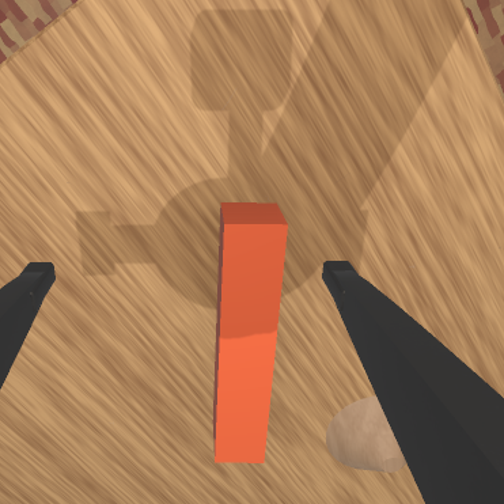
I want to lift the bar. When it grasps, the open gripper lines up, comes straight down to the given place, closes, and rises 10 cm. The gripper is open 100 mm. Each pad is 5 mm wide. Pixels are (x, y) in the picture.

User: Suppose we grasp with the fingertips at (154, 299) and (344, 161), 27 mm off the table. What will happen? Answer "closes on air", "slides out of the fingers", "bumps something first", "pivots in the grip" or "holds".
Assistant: closes on air
